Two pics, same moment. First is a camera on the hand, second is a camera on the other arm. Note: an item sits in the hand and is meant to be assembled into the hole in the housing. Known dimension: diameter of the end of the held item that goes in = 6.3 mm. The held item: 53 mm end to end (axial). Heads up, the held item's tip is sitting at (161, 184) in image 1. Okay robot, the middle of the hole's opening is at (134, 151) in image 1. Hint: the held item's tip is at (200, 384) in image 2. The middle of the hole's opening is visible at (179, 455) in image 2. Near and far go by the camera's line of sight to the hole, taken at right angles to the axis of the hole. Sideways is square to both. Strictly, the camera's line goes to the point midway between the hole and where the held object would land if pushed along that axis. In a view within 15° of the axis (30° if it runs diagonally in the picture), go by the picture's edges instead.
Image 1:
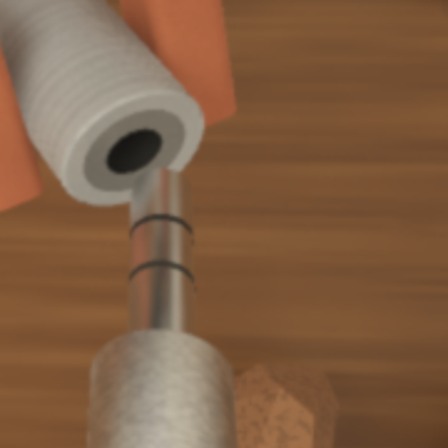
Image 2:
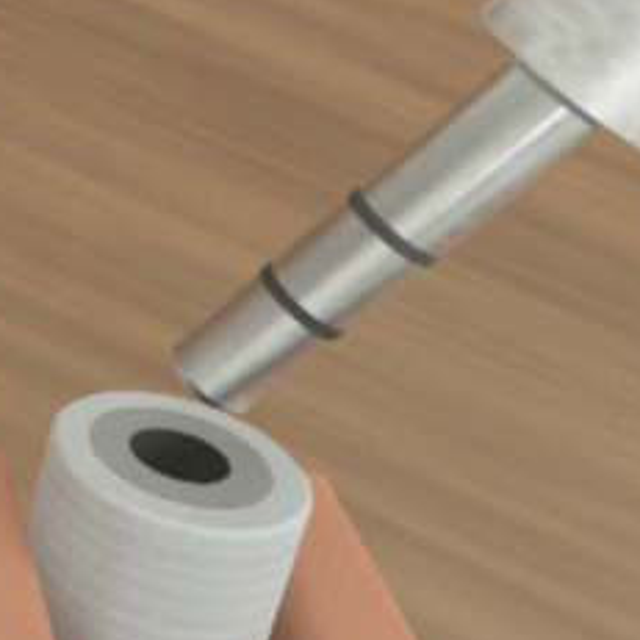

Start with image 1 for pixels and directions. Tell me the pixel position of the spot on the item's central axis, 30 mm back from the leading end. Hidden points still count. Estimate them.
(161, 376)
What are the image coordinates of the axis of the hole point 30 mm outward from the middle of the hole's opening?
(283, 338)
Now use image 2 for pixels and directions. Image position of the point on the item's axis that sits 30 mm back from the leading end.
(569, 81)
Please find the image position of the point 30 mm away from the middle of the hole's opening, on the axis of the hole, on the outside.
(287, 70)
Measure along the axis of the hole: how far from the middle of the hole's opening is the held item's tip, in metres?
0.0062 m
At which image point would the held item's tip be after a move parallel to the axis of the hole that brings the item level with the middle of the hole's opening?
(179, 456)
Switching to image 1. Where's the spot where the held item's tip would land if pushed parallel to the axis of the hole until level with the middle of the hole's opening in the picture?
(134, 150)
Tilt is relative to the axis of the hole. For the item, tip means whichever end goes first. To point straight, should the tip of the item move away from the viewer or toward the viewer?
toward
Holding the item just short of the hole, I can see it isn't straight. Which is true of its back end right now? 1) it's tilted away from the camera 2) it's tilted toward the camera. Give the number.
2
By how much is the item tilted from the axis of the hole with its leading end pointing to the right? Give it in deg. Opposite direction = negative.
22
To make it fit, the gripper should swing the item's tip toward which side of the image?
Left
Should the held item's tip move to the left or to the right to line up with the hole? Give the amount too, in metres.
Left, 0.0001 m
